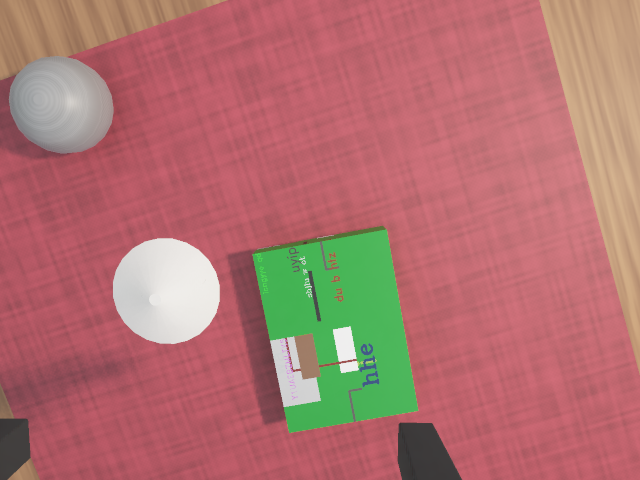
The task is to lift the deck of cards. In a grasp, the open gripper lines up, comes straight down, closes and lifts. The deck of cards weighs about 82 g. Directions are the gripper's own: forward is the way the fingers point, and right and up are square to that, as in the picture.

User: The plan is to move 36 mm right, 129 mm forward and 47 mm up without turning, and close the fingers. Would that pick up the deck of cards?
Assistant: No
